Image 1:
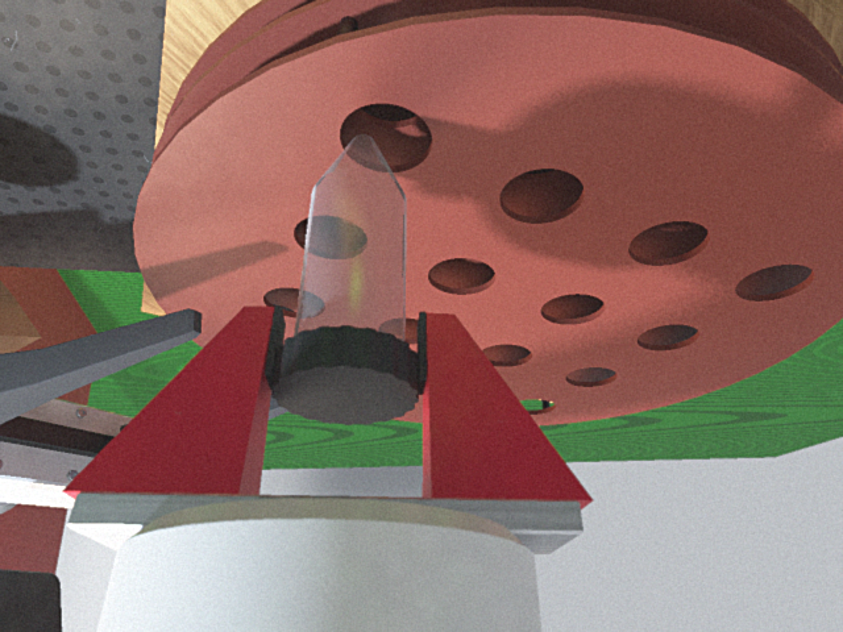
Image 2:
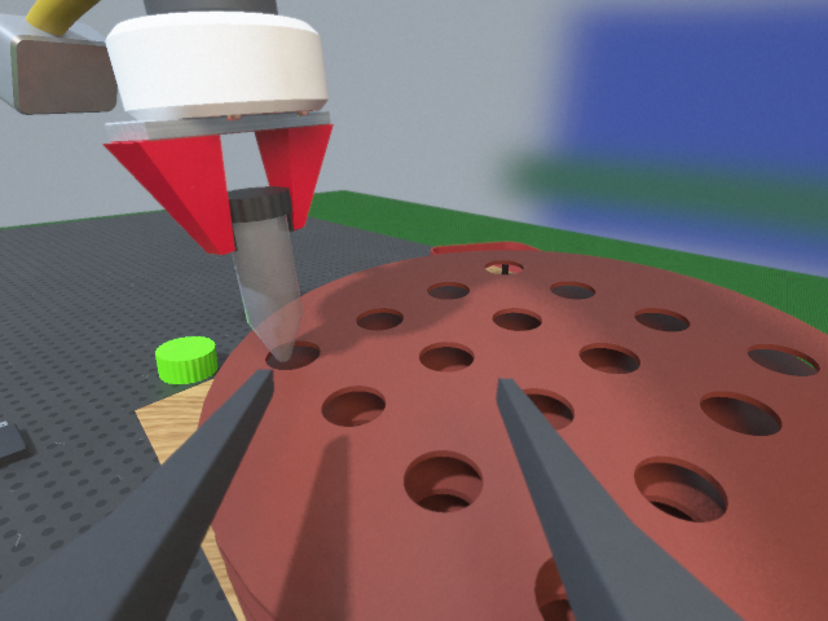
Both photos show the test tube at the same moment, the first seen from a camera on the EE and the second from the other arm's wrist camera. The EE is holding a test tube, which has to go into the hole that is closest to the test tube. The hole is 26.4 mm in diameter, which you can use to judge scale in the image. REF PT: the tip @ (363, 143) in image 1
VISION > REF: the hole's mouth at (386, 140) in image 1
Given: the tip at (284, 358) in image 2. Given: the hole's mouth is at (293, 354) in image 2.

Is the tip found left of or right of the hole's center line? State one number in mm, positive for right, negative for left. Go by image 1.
-6.2

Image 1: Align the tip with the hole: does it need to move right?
Yes

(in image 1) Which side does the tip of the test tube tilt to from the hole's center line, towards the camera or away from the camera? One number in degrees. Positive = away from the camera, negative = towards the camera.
3

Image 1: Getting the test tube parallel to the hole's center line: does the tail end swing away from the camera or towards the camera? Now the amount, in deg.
3° away

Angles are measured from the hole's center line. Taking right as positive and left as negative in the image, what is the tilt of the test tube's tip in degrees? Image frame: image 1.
-2°

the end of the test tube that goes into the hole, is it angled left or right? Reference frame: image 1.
left

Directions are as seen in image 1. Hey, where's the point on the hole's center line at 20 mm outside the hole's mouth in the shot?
(380, 195)

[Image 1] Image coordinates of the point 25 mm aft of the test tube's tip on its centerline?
(358, 210)

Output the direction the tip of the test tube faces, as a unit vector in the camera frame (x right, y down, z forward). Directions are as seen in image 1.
[0.00, -0.85, 0.52]

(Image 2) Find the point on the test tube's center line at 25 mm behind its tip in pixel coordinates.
(274, 310)

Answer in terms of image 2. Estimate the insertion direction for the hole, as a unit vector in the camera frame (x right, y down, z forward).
[0.04, 0.89, 0.45]

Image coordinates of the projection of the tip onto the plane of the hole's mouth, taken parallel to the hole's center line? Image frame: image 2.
(284, 361)

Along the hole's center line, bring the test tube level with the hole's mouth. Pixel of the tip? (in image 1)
(364, 138)

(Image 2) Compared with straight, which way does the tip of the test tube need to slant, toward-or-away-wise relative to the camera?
Away from the camera

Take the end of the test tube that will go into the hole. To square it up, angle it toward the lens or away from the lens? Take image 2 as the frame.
Away from the lens
